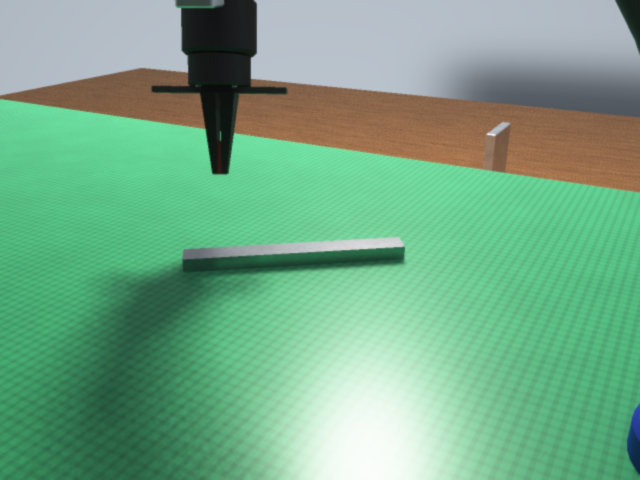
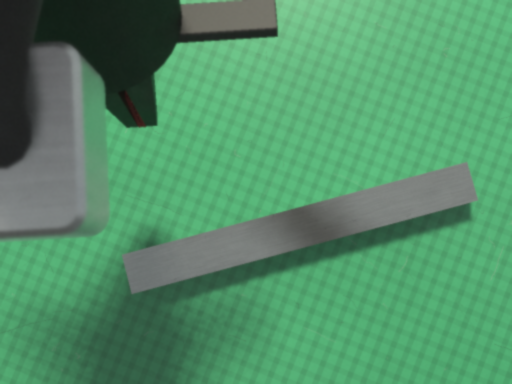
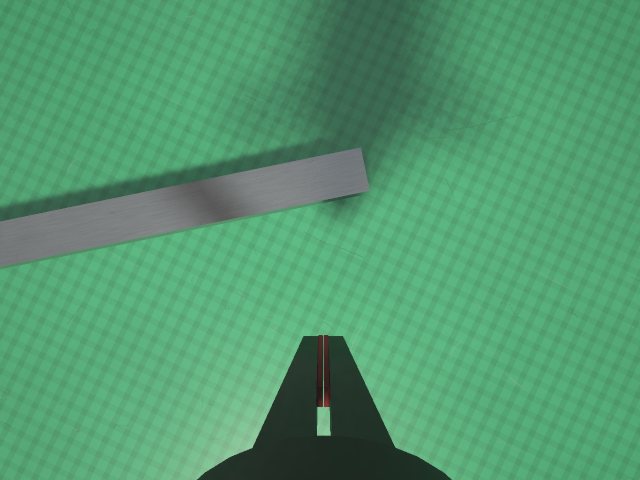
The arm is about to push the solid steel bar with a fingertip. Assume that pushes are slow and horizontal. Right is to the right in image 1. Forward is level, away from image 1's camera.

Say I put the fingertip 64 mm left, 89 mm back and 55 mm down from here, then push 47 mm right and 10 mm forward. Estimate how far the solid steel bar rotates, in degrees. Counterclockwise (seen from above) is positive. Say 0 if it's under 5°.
0
